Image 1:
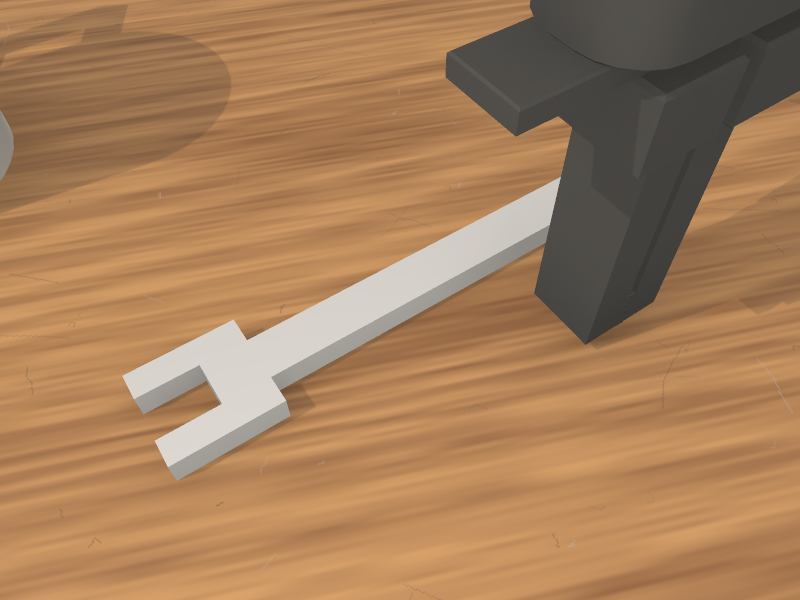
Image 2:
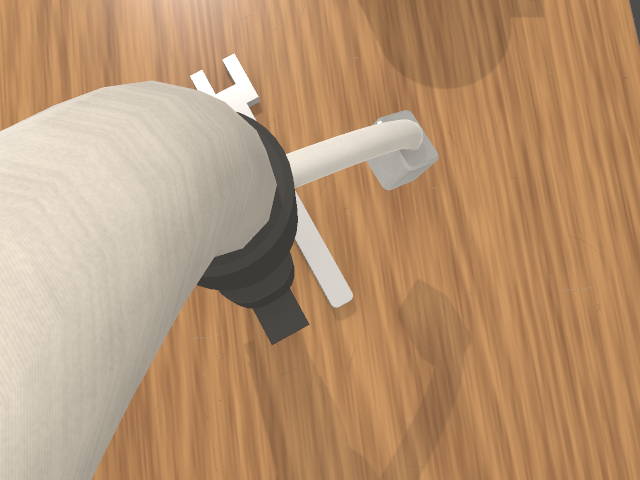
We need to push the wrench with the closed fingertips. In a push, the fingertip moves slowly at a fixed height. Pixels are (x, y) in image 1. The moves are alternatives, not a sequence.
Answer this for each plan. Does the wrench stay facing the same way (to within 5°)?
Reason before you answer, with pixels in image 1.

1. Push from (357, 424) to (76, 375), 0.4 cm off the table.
Center of mass: (396, 293)
Looking along the push, its line passes 4.6 cm left of the center of mass.
Pushing on the left turns it clockwise.
Answer: No

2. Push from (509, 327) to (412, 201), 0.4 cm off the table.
Center of mass: (396, 293)
Looking along the push, its line passes 2.4 cm right of the center of mass.
Pushing on the right turns it counterclockwise.
Answer: No

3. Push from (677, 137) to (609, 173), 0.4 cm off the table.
Center of mass: (396, 293)
Looking along the push, its line passes 0.2 cm right of the center of mass.
That leaves almost no lever to turn it.
Answer: Yes

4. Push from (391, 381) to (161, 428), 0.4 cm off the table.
Center of mass: (396, 293)
Looking along the push, its line passes 3.0 cm left of the center of mass.
Pushing on the left turns it clockwise.
Answer: No

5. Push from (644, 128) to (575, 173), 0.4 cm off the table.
Center of mass: (396, 293)
Looking along the push, its line passes 0.1 cm right of the center of mass.
That leaves almost no lever to turn it.
Answer: Yes

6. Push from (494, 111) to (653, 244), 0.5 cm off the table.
Center of mass: (396, 293)
Looking along the push, its line passes 8.1 cm left of the center of mass.
Pushing on the left turns it clockwise.
Answer: No
